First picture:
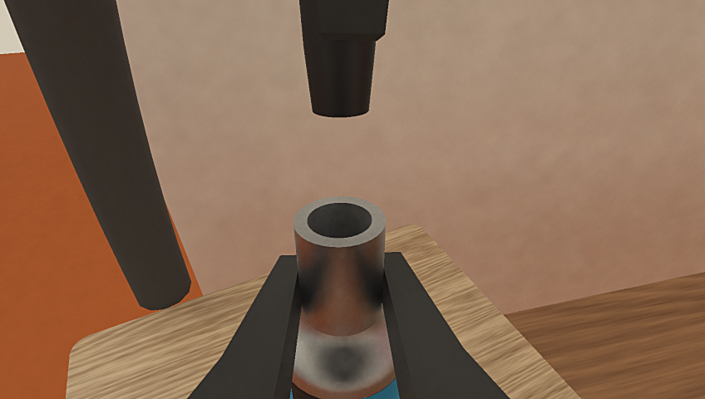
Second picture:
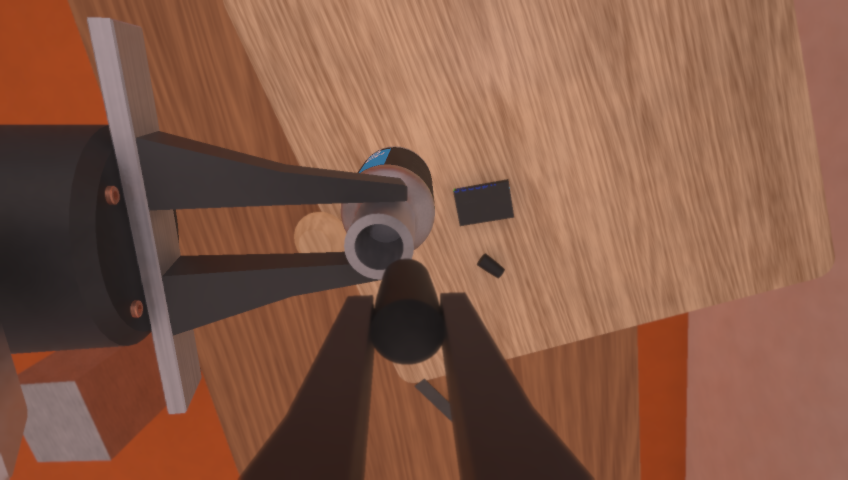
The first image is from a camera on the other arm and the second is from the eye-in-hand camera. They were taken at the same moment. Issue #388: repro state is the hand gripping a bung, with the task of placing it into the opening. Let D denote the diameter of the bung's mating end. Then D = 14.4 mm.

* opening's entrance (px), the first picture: (339, 219)
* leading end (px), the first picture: (340, 109)
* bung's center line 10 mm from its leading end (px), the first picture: (339, 60)
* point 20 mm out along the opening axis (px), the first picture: (337, 135)
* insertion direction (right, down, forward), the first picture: [0.01, 0.85, 0.52]
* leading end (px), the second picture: (406, 280)
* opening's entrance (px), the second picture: (379, 247)
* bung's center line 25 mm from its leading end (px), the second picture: (407, 331)
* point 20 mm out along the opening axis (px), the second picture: (372, 273)
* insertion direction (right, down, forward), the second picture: [0.01, -0.34, 0.94]
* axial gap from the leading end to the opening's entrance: 22 mm
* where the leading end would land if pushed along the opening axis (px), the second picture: (408, 250)
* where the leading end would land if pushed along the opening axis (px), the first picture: (342, 199)
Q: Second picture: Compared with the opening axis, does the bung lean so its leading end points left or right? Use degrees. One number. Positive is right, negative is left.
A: -2
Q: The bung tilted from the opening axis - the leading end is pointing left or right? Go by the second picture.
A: left
